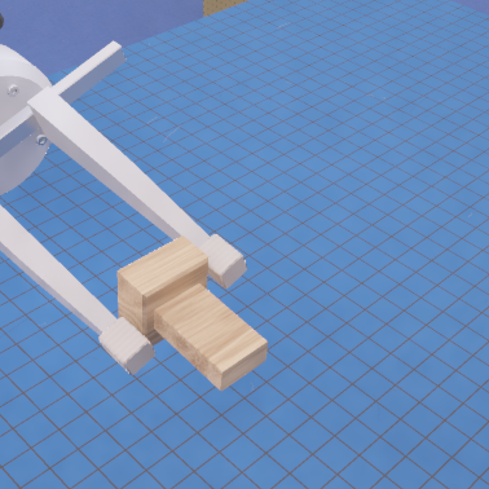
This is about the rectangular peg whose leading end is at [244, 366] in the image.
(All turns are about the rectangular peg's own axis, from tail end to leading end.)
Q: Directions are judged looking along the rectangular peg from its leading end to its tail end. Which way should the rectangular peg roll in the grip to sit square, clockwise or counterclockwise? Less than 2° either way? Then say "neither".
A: Counterclockwise
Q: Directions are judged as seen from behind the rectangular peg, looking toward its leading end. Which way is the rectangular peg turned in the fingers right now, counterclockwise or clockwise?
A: Counterclockwise
